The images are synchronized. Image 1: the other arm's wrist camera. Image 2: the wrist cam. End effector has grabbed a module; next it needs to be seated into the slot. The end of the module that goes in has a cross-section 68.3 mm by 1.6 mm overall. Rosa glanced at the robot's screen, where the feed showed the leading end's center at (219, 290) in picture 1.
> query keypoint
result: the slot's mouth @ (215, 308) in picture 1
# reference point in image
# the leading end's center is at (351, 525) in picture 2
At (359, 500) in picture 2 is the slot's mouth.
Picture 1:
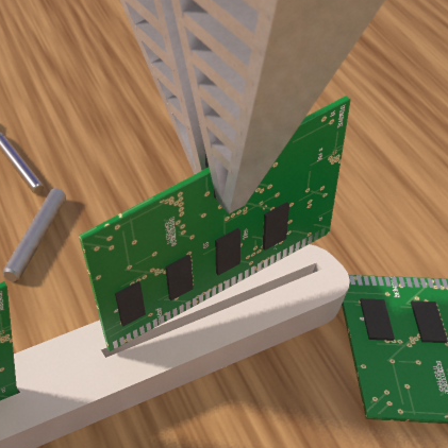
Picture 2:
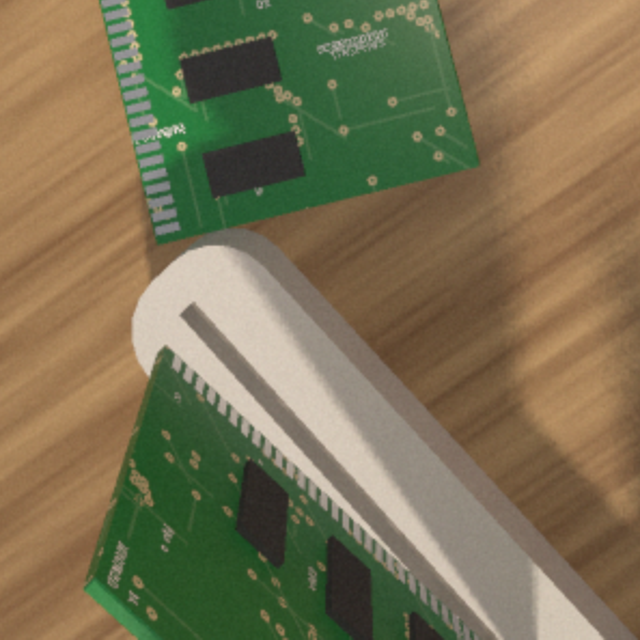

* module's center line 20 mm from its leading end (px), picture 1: (218, 244)
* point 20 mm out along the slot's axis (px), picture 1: (226, 260)
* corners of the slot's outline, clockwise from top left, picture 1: (101, 349), (315, 262), (321, 269), (106, 357)
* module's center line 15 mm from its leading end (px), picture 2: (352, 598)
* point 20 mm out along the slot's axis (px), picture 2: (340, 570)
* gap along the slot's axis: 8 mm
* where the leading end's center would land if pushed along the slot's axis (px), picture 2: (358, 500)
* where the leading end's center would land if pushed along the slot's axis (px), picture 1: (215, 307)

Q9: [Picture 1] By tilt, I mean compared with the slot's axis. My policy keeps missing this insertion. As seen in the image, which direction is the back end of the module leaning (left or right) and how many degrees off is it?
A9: Left, 8 degrees

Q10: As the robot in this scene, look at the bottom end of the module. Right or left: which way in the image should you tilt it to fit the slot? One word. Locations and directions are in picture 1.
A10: left

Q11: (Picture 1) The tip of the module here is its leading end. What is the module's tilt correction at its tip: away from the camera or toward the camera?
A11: The tip needs 7° toward the camera.

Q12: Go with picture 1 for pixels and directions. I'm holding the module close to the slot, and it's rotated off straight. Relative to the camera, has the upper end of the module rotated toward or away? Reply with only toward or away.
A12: toward

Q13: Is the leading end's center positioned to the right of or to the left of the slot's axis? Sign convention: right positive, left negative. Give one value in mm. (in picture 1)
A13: 0

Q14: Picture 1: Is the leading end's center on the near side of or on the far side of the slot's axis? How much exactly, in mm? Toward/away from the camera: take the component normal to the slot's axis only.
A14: 0 mm

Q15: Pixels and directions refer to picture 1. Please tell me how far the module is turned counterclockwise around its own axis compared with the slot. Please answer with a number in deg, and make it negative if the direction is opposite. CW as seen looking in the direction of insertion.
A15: 1
